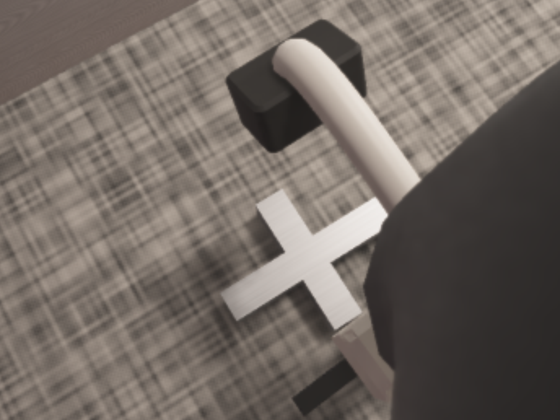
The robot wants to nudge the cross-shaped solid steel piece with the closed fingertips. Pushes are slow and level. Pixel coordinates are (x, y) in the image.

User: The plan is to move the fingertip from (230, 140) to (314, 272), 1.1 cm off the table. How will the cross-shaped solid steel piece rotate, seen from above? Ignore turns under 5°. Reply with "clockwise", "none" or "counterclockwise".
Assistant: none
